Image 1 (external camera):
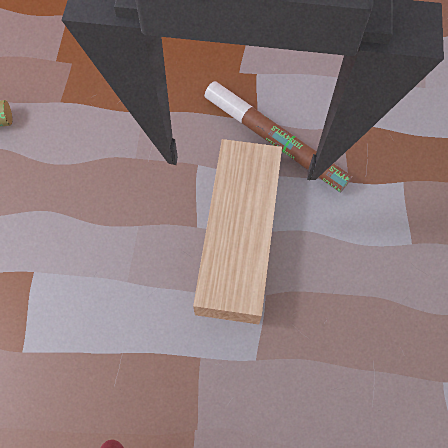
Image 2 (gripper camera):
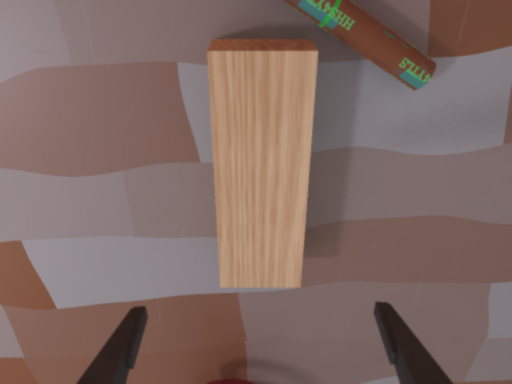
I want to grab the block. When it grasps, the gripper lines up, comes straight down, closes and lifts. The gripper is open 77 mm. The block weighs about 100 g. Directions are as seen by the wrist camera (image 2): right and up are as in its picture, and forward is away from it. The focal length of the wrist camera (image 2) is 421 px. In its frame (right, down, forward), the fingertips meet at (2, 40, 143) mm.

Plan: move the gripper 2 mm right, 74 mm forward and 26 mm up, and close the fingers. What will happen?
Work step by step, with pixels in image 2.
Open fingertips: (188, 220) and (337, 217)
Their height above the table: 30 mm
Way in: clear.
Between the pads: nothing. They close 4 mm short of it.
Answer: The fingers miss it, and close on air.

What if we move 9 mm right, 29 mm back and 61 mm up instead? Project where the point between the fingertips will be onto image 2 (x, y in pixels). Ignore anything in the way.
(295, 111)

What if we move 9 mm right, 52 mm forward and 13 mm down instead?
(279, 305)

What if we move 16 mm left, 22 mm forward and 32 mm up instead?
(218, 211)
